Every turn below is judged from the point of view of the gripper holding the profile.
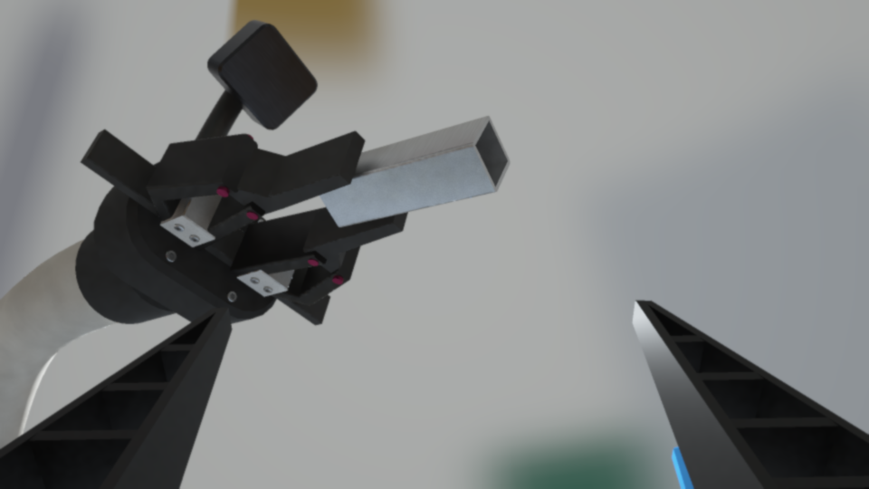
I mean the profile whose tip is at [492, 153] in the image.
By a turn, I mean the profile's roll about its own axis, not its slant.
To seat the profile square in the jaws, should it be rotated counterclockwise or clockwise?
Clockwise
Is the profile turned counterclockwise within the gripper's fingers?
Yes
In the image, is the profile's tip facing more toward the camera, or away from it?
Toward
